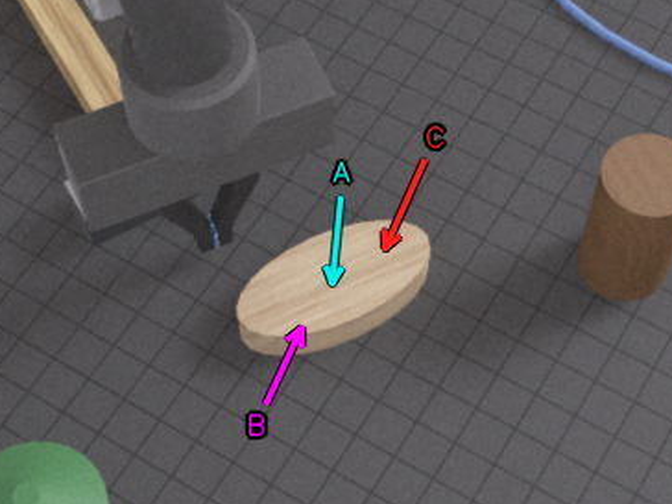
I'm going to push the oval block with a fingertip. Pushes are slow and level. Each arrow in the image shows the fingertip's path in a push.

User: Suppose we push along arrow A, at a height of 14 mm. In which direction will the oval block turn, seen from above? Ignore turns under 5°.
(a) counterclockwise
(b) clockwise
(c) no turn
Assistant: c
